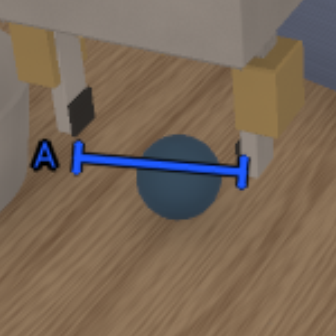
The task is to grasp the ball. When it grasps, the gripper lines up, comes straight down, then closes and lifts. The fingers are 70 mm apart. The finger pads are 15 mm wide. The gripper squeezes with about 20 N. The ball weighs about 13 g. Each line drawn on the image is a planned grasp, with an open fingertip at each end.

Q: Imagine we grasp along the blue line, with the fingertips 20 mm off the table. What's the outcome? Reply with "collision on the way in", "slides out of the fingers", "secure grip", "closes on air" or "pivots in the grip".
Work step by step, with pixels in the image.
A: Open fingertips: [77, 157] and [242, 172]
Way in: clear.
The fingers overlap it by 15 mm from their tips.
Width at the pads: 33 mm
Once gripped, the pads press on it about 10° from head-on.
Weight: about 13 g
Center of mass: [178, 177], 4 mm horizontally from the middle of where it's gripped
The pads can hold that.
Answer: secure grip
